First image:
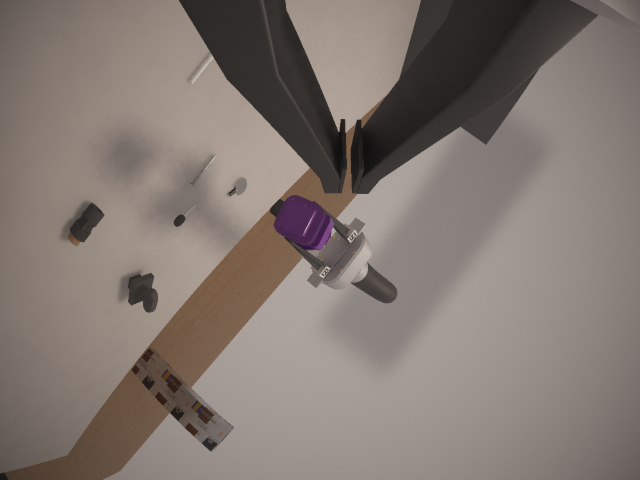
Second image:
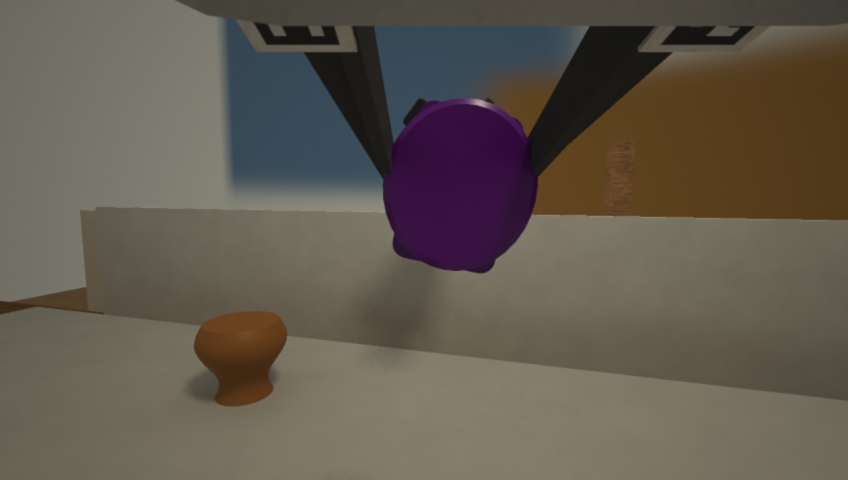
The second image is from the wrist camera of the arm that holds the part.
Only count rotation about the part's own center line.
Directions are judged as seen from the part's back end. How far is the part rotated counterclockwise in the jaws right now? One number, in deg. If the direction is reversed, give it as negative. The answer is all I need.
-12
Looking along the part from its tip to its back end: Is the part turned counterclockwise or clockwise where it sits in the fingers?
Counterclockwise
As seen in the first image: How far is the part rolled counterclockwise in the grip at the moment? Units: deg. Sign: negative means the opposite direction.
+12
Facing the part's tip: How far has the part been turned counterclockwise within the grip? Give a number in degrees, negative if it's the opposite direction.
+12
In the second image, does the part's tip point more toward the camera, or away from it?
Away
